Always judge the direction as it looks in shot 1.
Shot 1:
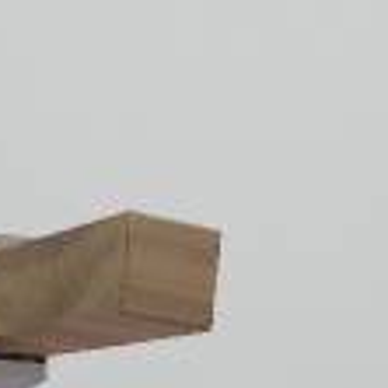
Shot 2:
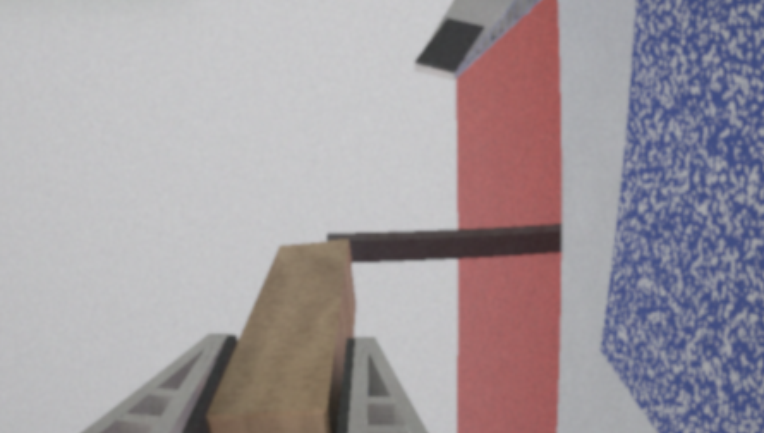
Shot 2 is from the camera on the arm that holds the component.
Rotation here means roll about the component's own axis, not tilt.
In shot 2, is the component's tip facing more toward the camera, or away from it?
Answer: away
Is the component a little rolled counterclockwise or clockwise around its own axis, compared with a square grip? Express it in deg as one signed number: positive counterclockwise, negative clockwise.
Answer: -6
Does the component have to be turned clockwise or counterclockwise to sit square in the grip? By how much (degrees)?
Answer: 6° counterclockwise
